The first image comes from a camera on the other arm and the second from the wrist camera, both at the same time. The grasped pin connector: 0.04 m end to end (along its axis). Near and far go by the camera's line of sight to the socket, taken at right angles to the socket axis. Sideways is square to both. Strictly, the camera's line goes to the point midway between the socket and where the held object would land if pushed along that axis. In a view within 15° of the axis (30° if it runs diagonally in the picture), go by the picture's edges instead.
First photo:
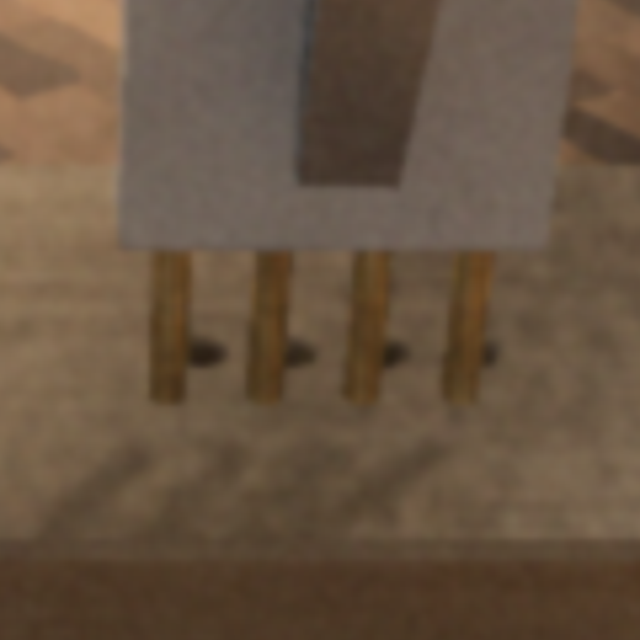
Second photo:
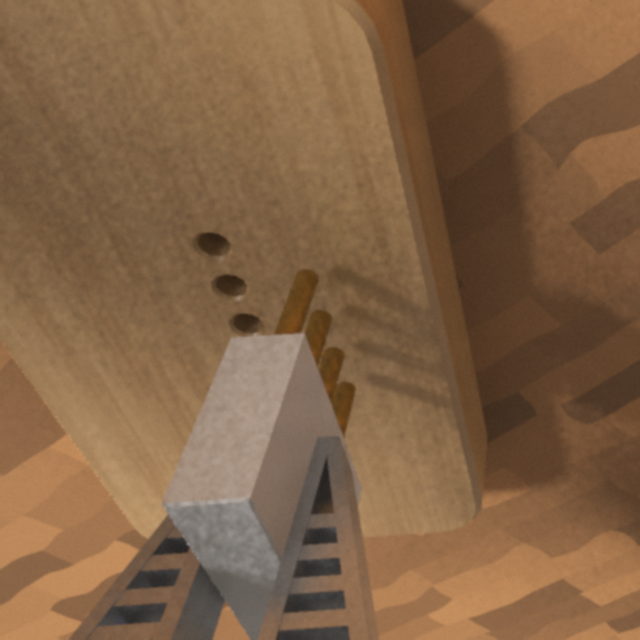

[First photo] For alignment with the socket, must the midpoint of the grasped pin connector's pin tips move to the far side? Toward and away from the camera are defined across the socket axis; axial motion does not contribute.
Yes
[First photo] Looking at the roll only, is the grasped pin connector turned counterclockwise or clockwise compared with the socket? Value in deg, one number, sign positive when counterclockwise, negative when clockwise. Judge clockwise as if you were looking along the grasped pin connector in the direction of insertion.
0
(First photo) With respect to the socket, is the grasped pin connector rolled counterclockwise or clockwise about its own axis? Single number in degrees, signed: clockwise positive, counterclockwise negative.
0
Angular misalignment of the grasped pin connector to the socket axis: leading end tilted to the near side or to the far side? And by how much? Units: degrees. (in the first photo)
0°
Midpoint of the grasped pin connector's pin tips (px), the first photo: (312, 395)
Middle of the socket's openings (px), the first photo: (335, 351)
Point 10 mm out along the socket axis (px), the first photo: (343, 251)
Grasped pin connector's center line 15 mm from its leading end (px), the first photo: (325, 233)
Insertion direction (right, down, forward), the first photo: [0.01, 0.85, 0.52]
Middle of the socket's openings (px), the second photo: (239, 307)
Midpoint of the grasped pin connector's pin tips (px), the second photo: (327, 336)
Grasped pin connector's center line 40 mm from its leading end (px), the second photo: (253, 584)
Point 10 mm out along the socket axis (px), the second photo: (218, 355)
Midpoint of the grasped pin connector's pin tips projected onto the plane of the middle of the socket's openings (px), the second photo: (333, 319)
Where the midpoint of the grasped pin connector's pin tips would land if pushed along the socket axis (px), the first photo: (309, 432)
